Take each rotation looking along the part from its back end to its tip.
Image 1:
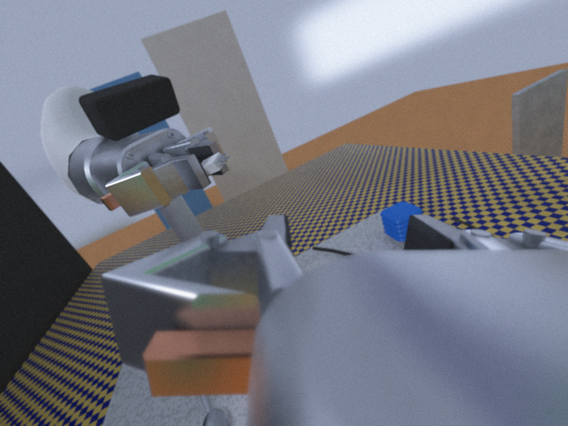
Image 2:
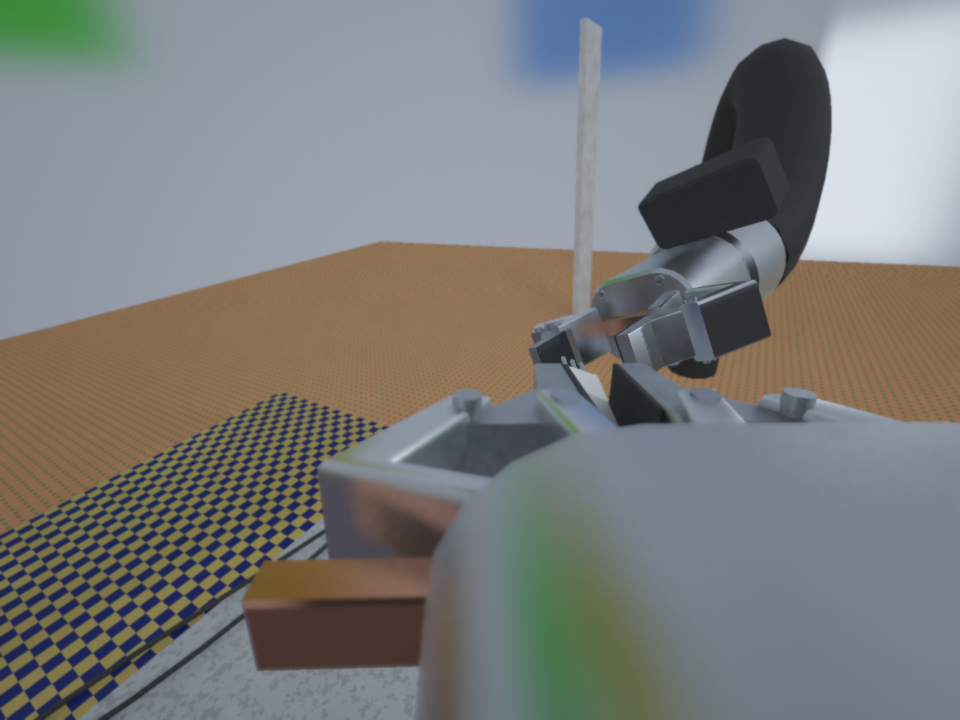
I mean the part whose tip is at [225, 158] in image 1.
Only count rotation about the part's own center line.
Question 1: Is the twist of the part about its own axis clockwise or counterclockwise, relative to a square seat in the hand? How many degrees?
Clockwise, 19.7 degrees
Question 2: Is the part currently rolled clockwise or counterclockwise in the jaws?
Clockwise
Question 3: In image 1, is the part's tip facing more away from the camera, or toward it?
Toward
